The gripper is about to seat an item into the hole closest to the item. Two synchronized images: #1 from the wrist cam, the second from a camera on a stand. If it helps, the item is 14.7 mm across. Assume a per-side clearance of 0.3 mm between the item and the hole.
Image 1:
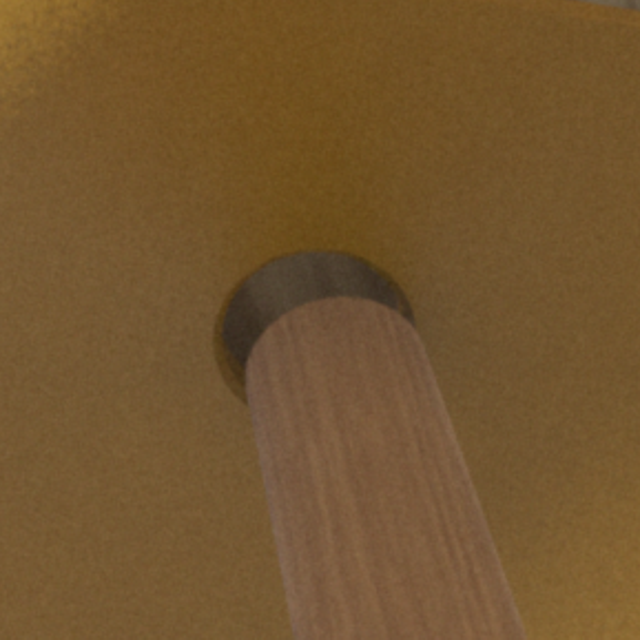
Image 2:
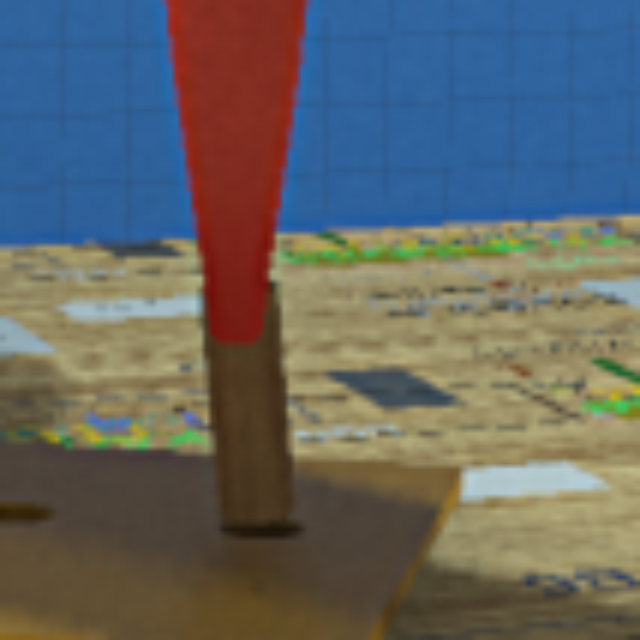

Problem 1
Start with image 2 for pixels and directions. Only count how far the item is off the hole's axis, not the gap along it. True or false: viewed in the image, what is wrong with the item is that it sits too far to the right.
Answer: False
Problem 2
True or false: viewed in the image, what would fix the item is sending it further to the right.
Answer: True
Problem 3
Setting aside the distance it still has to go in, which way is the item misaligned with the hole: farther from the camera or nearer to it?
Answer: Nearer
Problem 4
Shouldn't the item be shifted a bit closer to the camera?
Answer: No
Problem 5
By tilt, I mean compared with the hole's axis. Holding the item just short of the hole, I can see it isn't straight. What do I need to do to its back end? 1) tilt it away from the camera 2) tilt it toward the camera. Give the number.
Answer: 1
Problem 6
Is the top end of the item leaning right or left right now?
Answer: Left
